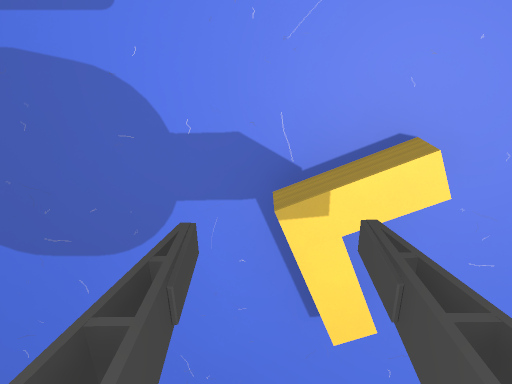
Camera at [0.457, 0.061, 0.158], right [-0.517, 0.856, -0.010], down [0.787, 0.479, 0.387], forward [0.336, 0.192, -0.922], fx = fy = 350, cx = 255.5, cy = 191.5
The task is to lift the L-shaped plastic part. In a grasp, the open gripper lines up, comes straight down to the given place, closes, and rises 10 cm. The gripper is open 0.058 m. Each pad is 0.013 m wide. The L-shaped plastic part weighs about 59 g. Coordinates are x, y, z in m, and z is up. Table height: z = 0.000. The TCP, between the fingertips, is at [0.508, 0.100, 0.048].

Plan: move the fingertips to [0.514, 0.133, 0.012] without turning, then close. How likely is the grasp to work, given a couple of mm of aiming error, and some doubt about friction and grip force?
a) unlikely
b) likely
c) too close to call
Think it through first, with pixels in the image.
Open fingertips: [266, 239] and [387, 237]
Their height above the table: 0.012 m
Way in: clear.
The fingers overlap it by 0.010 m from their tips.
Width at the pads: 0.028 m
Once gripped, the pads press on it about 10° from head-on.
Weight: about 59 g
Center of mass: [344, 237], 0.015 m horizontally from the middle of where it's gripped
The pads can hold that.
Answer: b

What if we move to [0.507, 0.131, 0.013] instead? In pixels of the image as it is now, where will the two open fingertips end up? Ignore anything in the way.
[269, 228] and [393, 226]

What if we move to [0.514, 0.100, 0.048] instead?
[190, 250] and [348, 247]

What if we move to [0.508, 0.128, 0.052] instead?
[265, 280] and [425, 278]
